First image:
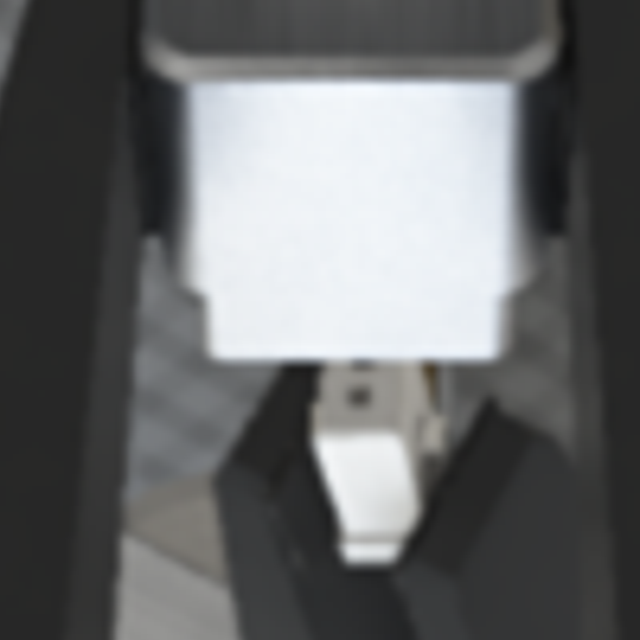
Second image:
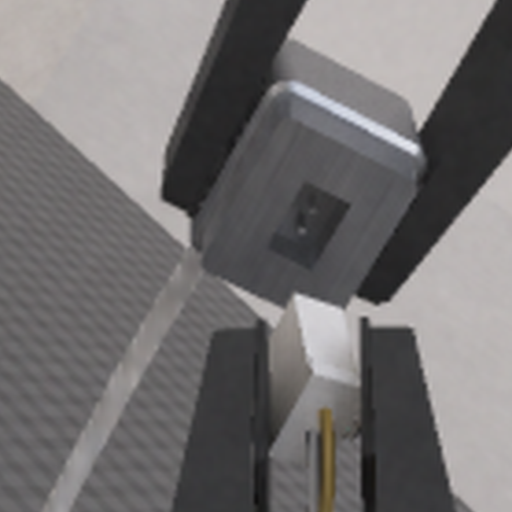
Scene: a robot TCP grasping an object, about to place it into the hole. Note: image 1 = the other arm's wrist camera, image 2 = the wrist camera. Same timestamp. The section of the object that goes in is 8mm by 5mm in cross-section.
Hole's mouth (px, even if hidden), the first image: [357, 211]
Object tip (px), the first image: [361, 377]
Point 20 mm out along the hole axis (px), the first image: [360, 424]
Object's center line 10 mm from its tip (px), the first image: [386, 459]
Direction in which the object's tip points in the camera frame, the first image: [-0.15, -0.63, -0.76]
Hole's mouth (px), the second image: [308, 226]
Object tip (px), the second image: [299, 332]
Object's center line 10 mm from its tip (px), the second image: [312, 395]
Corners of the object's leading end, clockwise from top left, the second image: [293, 291], [341, 307], [305, 372], [258, 357]
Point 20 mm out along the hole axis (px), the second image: [315, 309]
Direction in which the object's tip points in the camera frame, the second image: [-0.12, -0.57, 0.81]
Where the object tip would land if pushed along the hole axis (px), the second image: [294, 250]
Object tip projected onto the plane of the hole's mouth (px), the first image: [358, 168]

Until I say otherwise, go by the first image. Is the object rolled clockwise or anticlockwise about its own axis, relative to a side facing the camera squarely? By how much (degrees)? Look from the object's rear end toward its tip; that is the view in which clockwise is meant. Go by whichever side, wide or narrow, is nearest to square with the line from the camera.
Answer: Anticlockwise, 19.6°

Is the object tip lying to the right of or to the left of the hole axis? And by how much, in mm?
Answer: 0 mm

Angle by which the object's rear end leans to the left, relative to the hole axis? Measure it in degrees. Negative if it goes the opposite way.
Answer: -8.6

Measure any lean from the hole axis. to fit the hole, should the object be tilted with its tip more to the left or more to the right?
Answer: right

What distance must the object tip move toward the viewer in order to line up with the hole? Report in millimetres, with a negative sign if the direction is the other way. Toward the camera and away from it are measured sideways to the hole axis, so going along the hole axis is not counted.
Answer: 3

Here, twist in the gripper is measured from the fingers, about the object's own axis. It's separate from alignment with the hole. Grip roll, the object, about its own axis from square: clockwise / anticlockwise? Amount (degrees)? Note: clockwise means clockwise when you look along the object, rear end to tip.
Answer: Clockwise, 26.5°

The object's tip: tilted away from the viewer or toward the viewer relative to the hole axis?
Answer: Toward

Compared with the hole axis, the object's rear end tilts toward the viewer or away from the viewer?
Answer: Away

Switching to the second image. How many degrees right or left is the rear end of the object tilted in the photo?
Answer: 4.6° right.

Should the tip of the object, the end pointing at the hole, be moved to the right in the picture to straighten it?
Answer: Yes
